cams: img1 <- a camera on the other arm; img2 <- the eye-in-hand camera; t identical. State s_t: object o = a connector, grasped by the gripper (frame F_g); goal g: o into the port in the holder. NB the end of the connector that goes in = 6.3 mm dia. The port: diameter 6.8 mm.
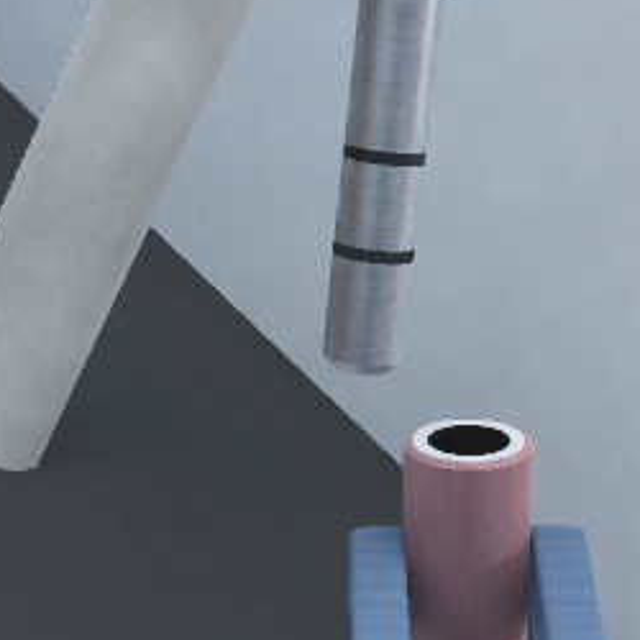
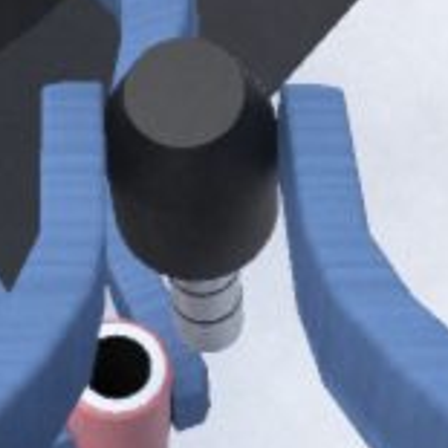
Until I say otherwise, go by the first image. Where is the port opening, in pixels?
(468, 440)

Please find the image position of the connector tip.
(360, 367)

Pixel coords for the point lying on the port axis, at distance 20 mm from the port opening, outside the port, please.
(473, 195)

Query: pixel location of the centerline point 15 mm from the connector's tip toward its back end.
(381, 179)

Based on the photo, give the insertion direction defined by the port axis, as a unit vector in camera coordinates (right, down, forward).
[0.01, 0.91, 0.42]

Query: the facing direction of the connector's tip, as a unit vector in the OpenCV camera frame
[-0.11, 0.95, 0.31]

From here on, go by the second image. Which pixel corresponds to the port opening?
(116, 367)

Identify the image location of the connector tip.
(209, 322)

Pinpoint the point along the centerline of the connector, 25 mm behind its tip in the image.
(198, 225)

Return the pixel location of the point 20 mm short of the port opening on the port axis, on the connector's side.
(114, 265)

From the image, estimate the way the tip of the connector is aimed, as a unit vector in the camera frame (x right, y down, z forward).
[0.09, 0.42, 0.90]

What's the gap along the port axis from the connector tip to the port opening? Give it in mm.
5.7 mm

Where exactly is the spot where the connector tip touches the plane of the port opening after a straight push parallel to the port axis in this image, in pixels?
(207, 350)

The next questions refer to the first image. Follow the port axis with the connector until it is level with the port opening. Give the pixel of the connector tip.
(361, 434)

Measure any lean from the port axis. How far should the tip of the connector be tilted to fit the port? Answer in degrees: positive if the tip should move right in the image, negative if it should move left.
+6°

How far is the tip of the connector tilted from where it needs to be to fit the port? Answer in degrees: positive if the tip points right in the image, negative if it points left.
-6°

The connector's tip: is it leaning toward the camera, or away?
toward

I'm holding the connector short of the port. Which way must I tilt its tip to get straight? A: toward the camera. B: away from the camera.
B

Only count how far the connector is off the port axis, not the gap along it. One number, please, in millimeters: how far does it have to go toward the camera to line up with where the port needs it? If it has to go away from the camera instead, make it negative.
+1.2 mm

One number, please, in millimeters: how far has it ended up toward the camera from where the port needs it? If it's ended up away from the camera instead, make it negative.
-1.2 mm

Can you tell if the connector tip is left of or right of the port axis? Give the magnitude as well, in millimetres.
8.7 mm left

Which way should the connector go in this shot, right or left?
It should go right.

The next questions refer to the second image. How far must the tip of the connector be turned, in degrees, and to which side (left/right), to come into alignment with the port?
4 degrees, left
